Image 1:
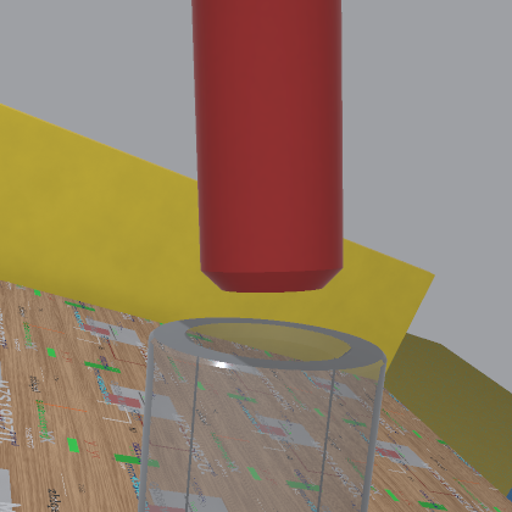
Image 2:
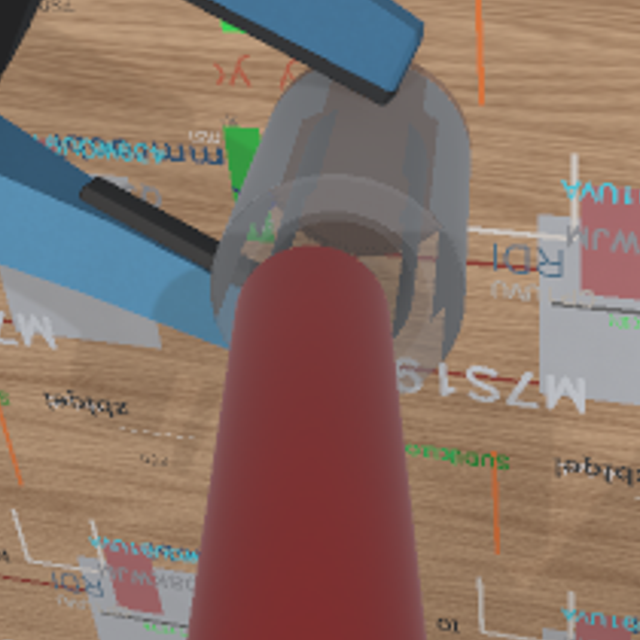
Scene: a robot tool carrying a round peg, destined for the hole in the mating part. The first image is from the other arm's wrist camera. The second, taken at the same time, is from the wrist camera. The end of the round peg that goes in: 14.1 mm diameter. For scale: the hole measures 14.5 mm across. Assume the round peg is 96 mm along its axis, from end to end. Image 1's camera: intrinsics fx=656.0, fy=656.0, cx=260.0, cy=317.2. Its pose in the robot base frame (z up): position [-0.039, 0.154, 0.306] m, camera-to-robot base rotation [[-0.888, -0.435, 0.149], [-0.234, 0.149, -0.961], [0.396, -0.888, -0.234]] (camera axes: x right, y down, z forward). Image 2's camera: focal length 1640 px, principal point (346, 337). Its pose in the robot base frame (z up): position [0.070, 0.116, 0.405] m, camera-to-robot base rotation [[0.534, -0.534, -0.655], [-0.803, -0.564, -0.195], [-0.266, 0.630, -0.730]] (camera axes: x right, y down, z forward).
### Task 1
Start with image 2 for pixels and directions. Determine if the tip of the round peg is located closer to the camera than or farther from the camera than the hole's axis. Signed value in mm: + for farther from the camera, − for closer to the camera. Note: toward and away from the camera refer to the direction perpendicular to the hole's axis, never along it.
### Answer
-0.5

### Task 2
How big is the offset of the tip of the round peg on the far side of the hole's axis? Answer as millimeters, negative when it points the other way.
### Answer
-0.5
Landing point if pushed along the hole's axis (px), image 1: (266, 343)
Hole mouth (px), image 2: (336, 296)

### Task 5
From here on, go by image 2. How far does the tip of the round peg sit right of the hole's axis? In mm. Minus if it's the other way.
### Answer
-1.9
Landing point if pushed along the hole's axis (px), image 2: (318, 287)

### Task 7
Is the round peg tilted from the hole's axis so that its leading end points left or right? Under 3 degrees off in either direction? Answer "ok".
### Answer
Left
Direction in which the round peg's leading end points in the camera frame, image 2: [-0.01, -0.35, 0.94]

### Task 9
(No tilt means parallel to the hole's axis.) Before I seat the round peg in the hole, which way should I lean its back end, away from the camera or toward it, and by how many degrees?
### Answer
Away from the camera, by 6 degrees.

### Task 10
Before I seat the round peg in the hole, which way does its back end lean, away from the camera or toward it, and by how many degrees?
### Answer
Toward the camera, by 6 degrees.
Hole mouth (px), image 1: (268, 339)
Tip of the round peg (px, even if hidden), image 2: (312, 312)
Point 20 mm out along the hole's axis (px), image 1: (287, 142)
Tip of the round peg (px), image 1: (272, 288)
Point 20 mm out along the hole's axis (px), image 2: (316, 392)
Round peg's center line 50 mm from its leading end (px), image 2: (307, 577)
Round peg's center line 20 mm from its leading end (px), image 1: (268, 80)

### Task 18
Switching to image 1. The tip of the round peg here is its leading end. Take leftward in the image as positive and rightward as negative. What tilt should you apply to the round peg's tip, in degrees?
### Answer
7°

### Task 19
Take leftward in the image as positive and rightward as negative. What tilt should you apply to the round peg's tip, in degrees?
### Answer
7°
